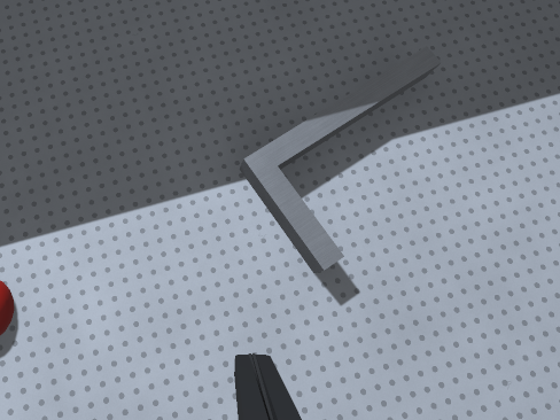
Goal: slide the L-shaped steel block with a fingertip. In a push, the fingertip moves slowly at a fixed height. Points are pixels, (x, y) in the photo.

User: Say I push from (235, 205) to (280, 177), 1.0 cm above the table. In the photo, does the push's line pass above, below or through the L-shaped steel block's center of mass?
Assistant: Through it

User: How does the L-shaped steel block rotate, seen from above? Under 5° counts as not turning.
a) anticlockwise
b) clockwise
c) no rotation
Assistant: c
